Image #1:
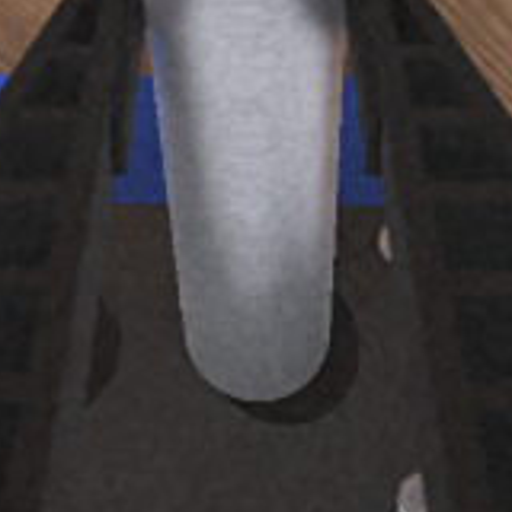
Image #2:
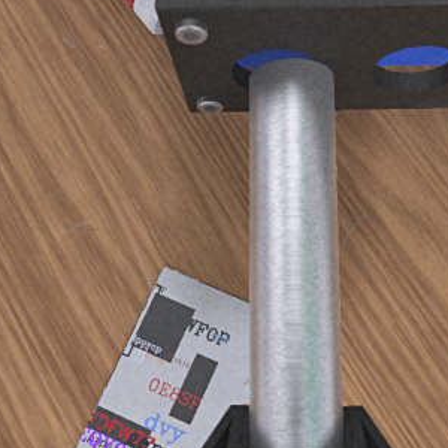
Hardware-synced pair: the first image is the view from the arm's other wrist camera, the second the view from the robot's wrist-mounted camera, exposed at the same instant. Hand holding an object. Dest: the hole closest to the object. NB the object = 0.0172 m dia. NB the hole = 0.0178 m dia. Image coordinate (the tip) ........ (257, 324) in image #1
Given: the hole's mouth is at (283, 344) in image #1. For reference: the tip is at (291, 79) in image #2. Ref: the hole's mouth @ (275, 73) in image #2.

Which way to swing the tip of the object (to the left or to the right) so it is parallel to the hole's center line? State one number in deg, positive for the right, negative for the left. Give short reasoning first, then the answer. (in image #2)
Tip at (291, 79)
50 mm back along its center line: (294, 324)
If it were straight, that would be at (292, 324)
The difference has a component of 2.7 px to the right
At about 5.34 px/mm, that's 2.7 / 5.34 = 0.5 mm
Its tail end leans asin(0.5 / 50) = 1° that way, so its tip points to the left
Answer: 1
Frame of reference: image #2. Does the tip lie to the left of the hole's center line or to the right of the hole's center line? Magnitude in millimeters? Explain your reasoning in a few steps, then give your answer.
Tip at (291, 79), hole at (275, 73)
Gap along the axis ≈ 0.3 mm
Pushed straight in, it lands at (291, 78)
Its miss has a component of 15.6 px to the right
Scale that way ≈ 4.96 px/mm
Offset = 15.6 / 4.96 = 3.1 mm
Answer: right, 3.1 mm
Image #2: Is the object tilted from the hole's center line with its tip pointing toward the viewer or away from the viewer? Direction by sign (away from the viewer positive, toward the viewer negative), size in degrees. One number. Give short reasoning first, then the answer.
Tip at (291, 79)
50 mm back along its center line: (294, 324)
If it were straight, that would be at (292, 324)
The difference has a component of 0.8 px away from the viewer
At about 0.8 px/mm, that's 0.8 / 0.8 = 1.0 mm
Its tail end leans asin(1.0 / 50) = 1° that way, so its tip points toward the viewer
Answer: -1
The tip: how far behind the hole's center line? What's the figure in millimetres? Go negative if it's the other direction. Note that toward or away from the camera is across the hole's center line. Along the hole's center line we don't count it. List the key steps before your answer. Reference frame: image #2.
Image #2: tip at (291, 79), hole at (275, 73)
Image #1: tip at (257, 324), hole at (283, 344)
Let g be the gap along the axis, d the offset away from image #2's camera, and s the offset to the right in image #2
s ≈ 3.2 mm
In image #2 it looks 1.3 mm out along the axis: 0.87 g + 0.49 d - 0.01 s = 1.3
In image #1 it looks 1.9 mm out along the axis: 0.34 g + 0.94 d - 0.03 s = 1.9
Solving: g = 0.4 mm, d = 2.0 mm
Answer: 2.0
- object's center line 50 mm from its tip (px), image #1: (249, 112)
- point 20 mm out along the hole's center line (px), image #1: (285, 275)
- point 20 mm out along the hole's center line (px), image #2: (275, 167)
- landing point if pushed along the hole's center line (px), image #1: (257, 325)
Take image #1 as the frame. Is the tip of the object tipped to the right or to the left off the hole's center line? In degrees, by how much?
right, 1°
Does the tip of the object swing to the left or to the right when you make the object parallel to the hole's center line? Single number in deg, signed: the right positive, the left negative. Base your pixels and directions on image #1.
-1
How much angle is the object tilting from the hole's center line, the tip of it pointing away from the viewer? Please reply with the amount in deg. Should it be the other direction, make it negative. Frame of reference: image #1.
-1
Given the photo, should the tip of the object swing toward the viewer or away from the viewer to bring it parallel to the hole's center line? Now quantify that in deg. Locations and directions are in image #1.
away, 1°
